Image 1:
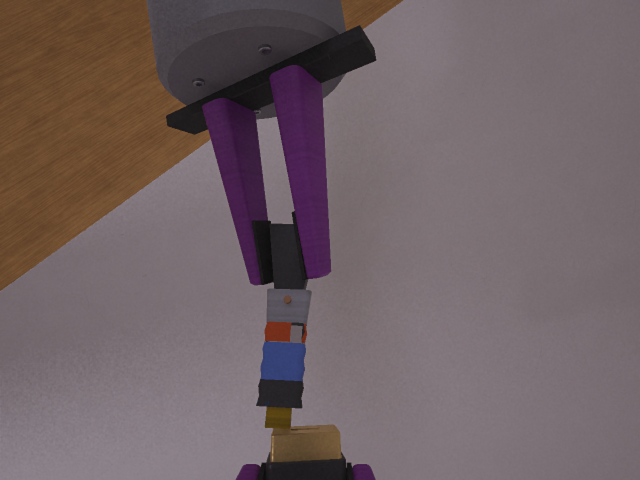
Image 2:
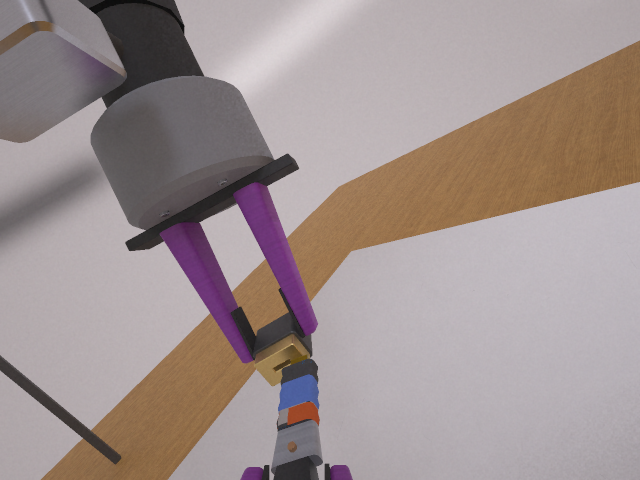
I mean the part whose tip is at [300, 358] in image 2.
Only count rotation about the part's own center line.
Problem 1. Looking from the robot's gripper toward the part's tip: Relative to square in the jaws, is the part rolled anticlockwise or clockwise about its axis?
Anticlockwise

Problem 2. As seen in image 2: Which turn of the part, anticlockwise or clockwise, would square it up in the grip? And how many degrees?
Clockwise, 25.3°

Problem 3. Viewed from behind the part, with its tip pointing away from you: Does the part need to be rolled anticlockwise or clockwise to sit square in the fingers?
Clockwise

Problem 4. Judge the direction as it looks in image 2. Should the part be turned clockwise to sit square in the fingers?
Yes
